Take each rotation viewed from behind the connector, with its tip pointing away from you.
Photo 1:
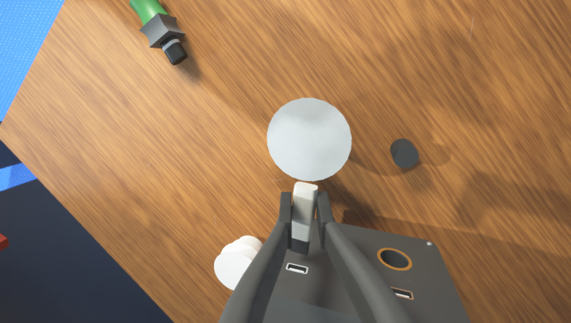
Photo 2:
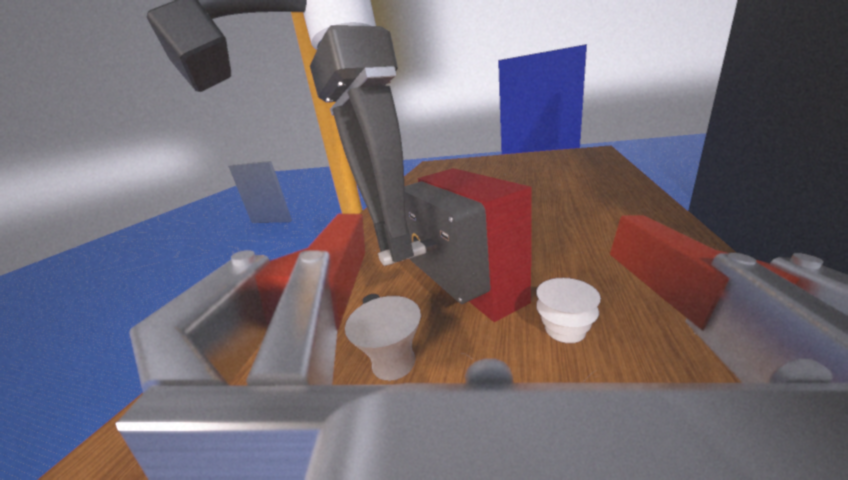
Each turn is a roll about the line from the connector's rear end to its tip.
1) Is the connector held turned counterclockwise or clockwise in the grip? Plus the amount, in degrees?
18° clockwise
